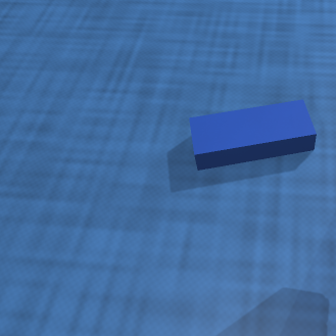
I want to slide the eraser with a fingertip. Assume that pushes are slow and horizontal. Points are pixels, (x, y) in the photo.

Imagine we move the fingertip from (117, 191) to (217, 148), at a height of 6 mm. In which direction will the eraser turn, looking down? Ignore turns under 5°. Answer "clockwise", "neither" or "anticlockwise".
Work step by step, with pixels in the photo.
In the photo, it goes mostly right.
The center of mass is at (251, 134).
The push's line passes through the center of mass.
Pushing right, through the center of mass, slides it with almost no turn.
Answer: neither
